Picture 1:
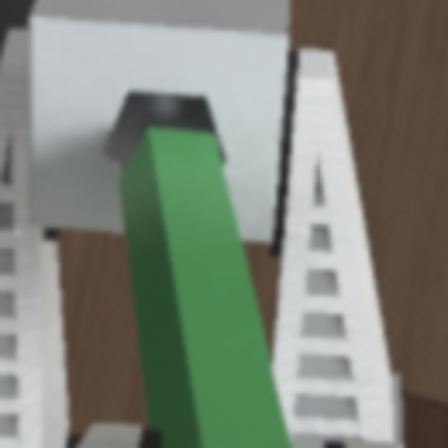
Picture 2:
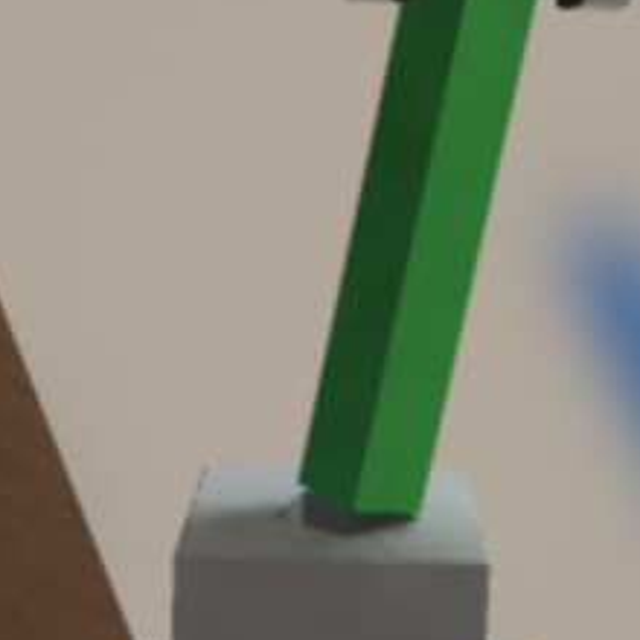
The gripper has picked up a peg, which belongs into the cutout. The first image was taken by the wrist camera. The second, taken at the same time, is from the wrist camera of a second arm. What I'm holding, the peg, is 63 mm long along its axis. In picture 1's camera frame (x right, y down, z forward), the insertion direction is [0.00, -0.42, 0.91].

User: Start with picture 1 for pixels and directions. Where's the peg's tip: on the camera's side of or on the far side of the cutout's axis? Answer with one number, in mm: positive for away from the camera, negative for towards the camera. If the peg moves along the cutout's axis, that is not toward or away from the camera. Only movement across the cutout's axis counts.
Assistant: +2.1
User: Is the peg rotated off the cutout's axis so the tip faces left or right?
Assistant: Left
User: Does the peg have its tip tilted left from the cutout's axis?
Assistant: Yes
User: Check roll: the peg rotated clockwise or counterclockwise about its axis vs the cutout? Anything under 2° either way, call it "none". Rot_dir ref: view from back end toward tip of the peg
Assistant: Clockwise
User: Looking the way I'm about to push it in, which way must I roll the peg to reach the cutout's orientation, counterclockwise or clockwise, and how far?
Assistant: Counterclockwise, 7°.
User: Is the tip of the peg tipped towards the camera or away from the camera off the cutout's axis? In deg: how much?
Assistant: Away, 3°
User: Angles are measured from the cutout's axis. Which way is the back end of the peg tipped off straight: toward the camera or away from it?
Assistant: The back end is tipped toward the camera.
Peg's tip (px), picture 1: [174, 171]
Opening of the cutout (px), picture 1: [164, 140]
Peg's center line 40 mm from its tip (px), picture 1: [219, 407]
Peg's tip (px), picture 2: [360, 493]
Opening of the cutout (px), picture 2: [345, 509]
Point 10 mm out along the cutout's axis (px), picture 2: [348, 405]
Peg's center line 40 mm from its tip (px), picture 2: [456, 60]
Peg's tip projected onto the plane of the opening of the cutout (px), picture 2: [359, 518]
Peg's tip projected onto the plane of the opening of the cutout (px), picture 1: [176, 159]
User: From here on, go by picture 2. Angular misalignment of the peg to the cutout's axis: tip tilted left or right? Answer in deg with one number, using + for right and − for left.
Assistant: -10
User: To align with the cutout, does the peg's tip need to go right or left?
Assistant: Left
